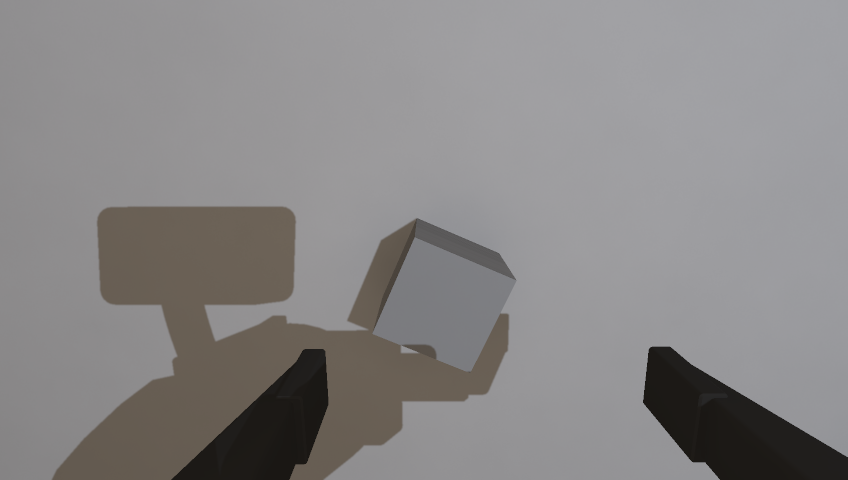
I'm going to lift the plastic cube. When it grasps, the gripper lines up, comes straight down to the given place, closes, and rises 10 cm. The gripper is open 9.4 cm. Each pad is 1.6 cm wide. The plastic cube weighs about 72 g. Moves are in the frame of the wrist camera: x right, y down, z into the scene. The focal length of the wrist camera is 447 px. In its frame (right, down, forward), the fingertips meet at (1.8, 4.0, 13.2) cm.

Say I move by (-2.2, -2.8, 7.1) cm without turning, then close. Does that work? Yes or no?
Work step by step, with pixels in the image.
Open fingertips: (312, 267) and (519, 266)
Their height above the table: 1.4 cm
Way in: clear.
The fingers overlap it by 2.9 cm from their tips.
Width at the pads: 4.7 cm
Once gripped, the pads press on it about 5° from head-on.
Weight: about 72 g
Center of mass: (441, 289), 1.0 cm horizontally from the middle of where it's gripped
The pads can hold that.
Answer: Yes
